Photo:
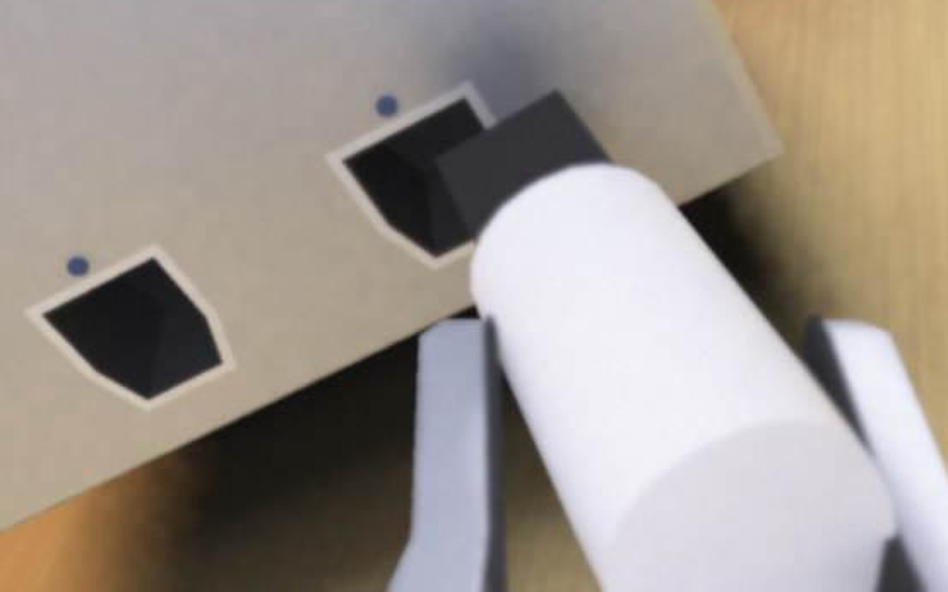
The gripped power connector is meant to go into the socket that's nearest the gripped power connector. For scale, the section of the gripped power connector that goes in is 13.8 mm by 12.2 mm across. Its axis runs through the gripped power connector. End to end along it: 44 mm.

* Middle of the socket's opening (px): [440, 185]
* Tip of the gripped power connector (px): [528, 181]
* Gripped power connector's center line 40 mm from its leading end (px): [720, 498]
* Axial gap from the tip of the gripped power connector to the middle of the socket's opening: 5.0 mm
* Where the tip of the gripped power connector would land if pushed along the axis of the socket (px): [520, 151]

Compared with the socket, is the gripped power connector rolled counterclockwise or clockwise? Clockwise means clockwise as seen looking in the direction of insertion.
Clockwise

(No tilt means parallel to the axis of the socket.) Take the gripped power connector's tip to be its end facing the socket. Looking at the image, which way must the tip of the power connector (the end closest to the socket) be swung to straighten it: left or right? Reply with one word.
right

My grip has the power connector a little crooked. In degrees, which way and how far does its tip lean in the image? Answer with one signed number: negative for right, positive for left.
9°

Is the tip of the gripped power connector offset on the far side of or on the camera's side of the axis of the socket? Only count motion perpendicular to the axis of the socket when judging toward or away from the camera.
Camera's side

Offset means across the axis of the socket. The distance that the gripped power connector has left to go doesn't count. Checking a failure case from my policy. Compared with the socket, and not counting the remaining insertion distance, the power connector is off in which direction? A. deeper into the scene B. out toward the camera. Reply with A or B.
B

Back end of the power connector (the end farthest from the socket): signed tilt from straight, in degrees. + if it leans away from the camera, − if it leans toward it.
-4°

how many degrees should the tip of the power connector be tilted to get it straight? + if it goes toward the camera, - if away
+4°
